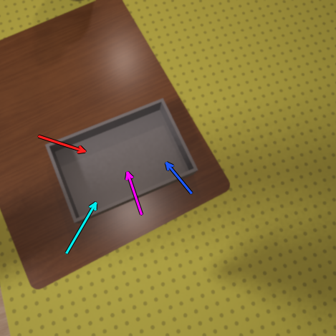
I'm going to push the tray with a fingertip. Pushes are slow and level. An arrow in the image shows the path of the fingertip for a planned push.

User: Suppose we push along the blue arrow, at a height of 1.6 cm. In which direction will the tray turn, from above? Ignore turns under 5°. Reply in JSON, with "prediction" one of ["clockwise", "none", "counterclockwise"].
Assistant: {"prediction": "counterclockwise"}
